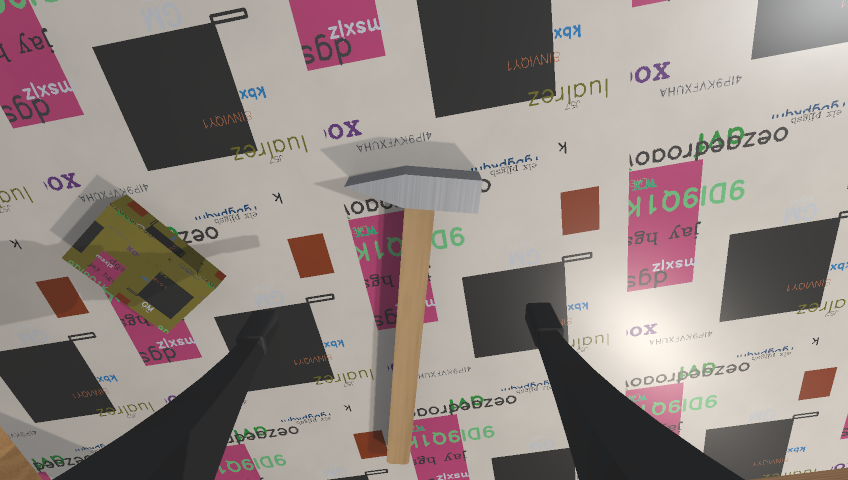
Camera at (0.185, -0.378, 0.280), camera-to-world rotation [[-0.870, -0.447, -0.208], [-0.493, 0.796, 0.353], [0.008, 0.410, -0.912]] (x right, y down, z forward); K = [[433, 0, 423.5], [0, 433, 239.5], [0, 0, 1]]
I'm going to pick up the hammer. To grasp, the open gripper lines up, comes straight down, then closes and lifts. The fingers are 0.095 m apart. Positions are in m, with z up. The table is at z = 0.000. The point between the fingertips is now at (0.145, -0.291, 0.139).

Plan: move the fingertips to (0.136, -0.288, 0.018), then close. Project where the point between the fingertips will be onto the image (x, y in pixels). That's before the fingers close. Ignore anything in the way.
(418, 218)

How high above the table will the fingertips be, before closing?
0.018 m

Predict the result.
A finger catches its edge, and pushes it aside.
